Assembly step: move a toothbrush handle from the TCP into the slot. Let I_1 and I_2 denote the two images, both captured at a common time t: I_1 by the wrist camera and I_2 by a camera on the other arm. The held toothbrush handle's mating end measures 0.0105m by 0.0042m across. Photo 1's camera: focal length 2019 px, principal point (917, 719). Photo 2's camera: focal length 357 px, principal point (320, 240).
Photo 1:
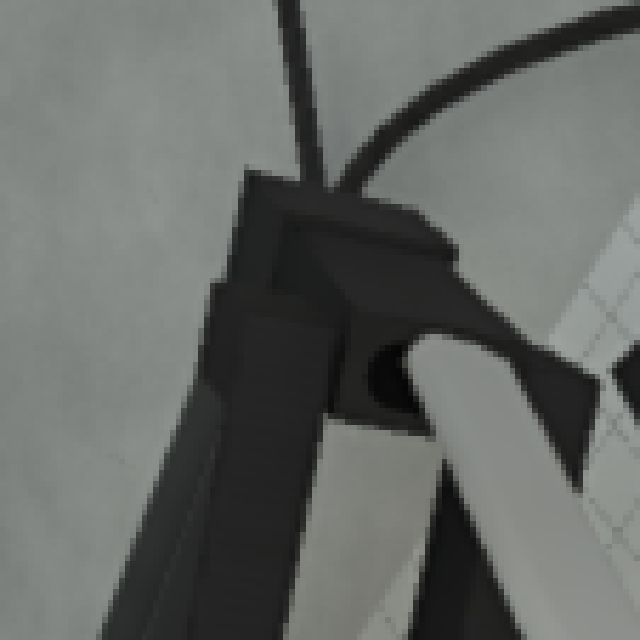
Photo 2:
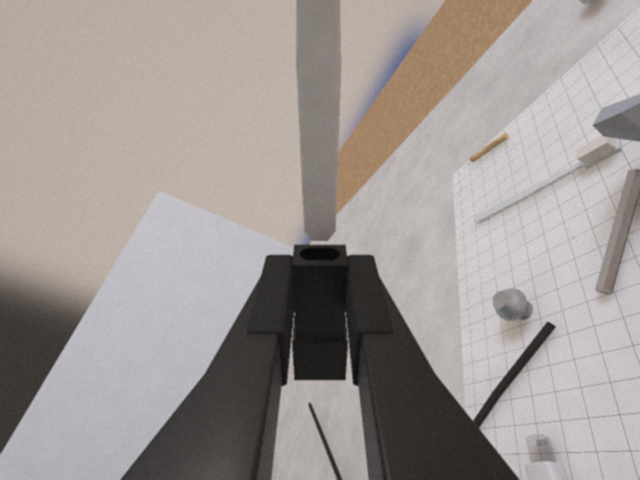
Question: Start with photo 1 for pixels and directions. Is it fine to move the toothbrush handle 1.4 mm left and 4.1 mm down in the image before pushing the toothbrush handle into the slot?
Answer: No. Tilt the toothbrush handle's back end 3° right and 9° up in the image, pivoting on its leading end. Roll it 3° counterclockwise, as seen from its back end. Then make that move, and guide it straight in.
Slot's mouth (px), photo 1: (433, 383)
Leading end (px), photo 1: (451, 350)
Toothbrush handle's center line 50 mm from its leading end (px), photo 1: (578, 617)
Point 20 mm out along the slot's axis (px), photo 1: (486, 445)
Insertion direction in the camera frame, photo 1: [-0.43, -0.42, 0.80]
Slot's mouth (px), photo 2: (319, 253)
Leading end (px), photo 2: (319, 238)
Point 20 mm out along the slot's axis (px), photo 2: (319, 200)
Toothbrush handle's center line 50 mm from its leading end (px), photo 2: (318, 86)
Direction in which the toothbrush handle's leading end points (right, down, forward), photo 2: [0.01, 0.73, 0.69]
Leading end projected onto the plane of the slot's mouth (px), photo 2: (319, 246)
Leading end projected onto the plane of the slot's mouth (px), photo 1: (443, 341)
